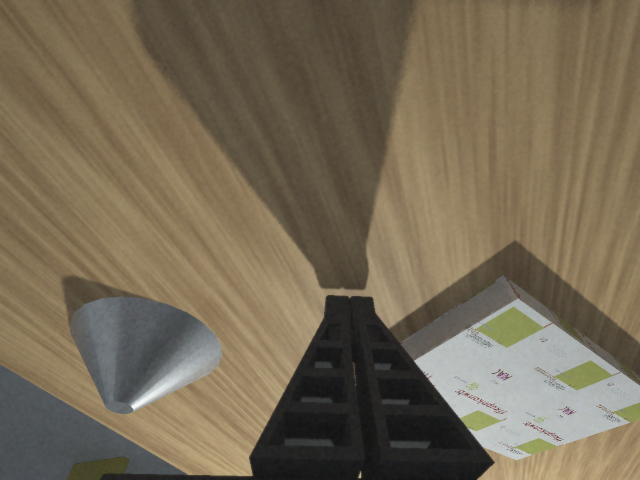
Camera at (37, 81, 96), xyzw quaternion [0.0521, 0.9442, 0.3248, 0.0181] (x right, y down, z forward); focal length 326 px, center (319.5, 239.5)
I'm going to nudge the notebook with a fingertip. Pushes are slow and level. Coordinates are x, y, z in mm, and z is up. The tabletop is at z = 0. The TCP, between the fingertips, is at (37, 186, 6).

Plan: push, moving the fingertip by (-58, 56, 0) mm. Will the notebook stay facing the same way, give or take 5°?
Yes.

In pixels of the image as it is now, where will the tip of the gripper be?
(469, 369)

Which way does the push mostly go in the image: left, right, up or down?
right

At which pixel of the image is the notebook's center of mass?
(511, 391)
